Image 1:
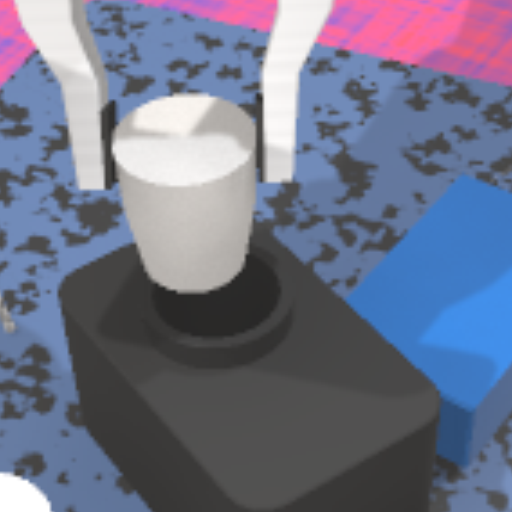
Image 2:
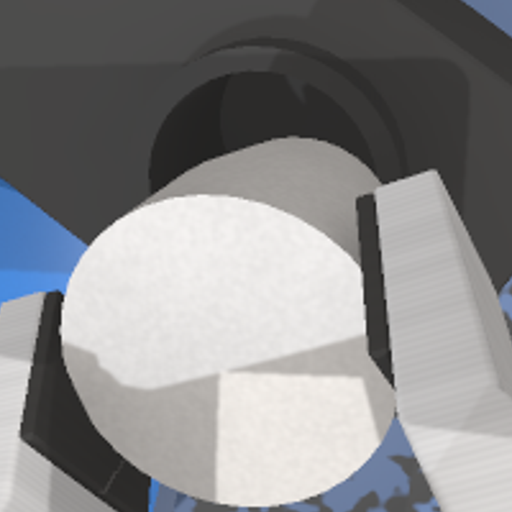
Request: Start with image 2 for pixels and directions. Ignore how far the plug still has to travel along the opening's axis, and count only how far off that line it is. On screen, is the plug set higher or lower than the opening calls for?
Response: lower
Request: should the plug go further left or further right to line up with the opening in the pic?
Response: further left
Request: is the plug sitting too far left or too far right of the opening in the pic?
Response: too far right
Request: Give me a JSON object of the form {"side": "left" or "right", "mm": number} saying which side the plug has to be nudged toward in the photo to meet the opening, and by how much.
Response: {"side": "left", "mm": 6.1}
